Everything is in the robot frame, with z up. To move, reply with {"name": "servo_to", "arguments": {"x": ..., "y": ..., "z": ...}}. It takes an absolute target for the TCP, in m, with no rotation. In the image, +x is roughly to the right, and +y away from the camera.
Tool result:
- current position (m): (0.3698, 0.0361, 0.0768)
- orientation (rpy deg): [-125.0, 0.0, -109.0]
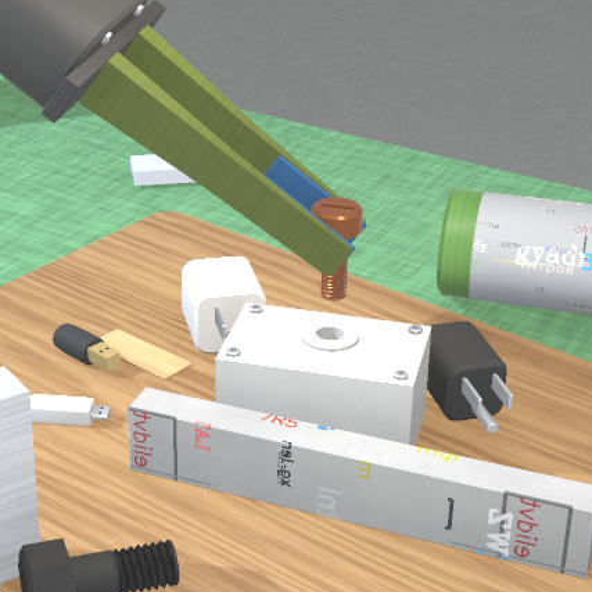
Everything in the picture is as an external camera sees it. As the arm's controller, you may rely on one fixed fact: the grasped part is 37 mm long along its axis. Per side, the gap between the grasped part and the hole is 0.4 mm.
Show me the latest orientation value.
[-125.0, 0.0, -109.0]
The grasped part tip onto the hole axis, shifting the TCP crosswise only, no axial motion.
{"name": "servo_to", "arguments": {"x": 0.3687, "y": 0.0327, "z": 0.0768}}
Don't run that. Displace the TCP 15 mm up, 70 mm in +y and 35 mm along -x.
{"name": "servo_to", "arguments": {"x": 0.3348, "y": 0.1061, "z": 0.0918}}
